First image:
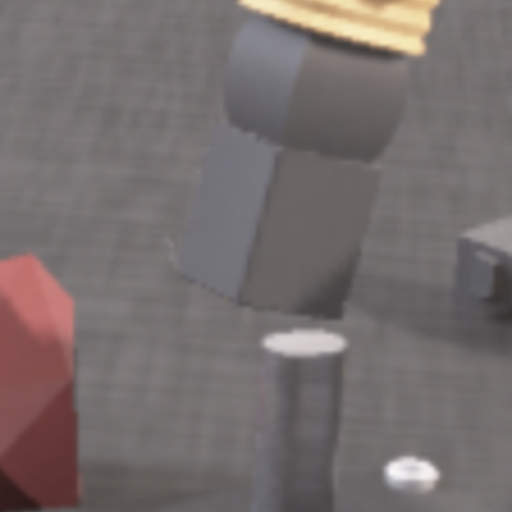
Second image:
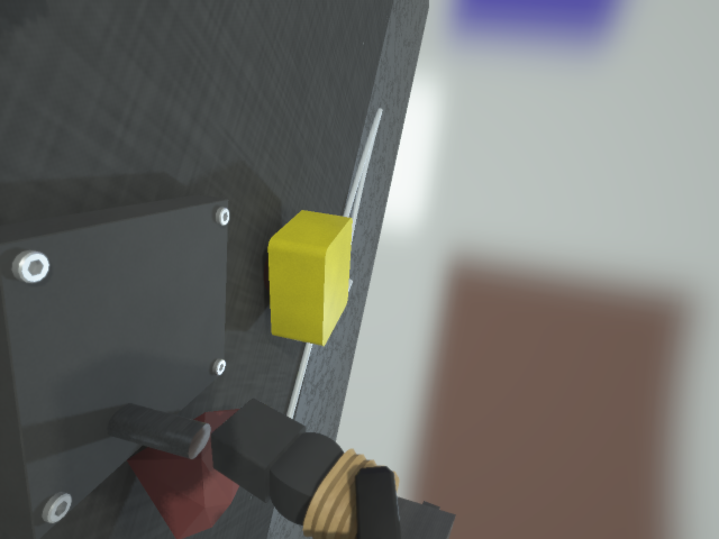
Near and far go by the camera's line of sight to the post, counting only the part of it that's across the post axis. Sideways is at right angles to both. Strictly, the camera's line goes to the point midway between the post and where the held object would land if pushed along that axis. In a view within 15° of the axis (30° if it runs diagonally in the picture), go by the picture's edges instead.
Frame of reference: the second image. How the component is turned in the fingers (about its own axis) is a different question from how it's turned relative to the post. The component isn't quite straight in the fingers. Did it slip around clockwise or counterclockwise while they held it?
It slipped around clockwise, 17 degrees.

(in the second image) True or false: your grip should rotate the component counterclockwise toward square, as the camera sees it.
True

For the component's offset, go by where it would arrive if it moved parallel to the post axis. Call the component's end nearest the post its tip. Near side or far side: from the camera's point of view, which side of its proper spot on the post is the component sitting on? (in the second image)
Far side

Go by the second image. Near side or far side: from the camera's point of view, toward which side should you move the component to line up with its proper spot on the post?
Near side

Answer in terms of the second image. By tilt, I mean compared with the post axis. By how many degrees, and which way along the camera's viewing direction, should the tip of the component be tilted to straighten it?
9° toward the camera

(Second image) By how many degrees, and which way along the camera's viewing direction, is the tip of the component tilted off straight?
9° away from the camera

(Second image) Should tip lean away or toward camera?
toward

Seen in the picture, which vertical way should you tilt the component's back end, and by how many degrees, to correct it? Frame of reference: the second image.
Up, 13°

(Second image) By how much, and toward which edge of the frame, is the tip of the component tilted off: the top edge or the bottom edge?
13° toward the top edge

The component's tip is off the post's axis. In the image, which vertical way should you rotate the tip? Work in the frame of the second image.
Down

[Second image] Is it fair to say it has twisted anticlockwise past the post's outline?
Yes

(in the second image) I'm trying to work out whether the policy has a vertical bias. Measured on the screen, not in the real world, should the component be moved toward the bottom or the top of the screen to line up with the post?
Bottom

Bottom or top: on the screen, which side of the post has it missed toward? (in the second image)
top

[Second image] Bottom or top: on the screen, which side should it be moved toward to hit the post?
bottom
